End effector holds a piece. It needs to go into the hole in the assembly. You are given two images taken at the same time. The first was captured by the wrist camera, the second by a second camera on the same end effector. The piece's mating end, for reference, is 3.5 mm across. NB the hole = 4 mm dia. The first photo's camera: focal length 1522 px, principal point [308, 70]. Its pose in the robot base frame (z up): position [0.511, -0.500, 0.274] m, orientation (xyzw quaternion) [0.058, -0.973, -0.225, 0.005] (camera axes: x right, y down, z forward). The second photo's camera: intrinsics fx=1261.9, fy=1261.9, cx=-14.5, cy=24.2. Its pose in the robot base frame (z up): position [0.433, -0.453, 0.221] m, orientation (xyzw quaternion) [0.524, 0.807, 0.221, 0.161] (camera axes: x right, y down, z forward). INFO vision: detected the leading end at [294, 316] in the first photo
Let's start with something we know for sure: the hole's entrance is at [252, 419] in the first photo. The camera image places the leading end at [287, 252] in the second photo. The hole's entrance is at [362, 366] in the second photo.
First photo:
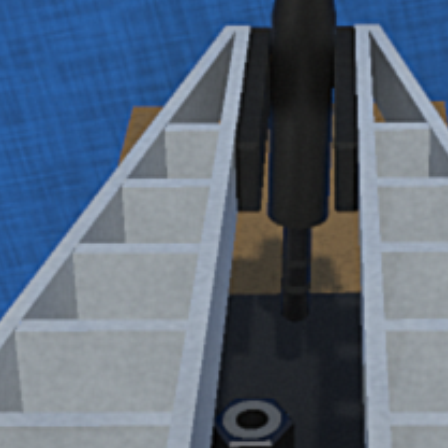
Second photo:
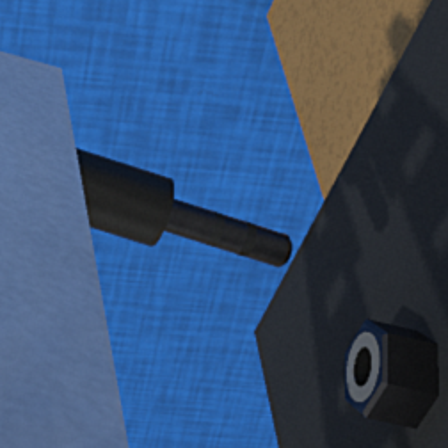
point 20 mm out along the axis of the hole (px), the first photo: [243, 277]

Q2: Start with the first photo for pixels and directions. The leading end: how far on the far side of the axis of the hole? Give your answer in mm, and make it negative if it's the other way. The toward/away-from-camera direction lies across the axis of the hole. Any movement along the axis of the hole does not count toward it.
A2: 8
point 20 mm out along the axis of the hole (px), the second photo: [173, 324]
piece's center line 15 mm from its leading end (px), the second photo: [151, 209]
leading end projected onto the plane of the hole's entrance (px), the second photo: [364, 270]

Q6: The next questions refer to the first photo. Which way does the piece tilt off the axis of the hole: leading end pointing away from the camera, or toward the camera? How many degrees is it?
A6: 3° toward

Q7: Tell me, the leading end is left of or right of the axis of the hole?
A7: right

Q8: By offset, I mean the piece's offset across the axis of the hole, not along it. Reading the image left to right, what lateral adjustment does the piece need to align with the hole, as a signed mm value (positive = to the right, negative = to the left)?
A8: -6 mm
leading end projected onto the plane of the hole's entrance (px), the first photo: [297, 374]

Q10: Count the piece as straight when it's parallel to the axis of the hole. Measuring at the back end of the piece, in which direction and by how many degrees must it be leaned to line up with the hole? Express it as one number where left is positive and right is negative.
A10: +4°

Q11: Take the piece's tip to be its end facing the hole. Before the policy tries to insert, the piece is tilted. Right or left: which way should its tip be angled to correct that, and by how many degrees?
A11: Right, 4 degrees
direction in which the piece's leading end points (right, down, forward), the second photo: [0.94, 0.31, 0.10]
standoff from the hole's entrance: 9 mm
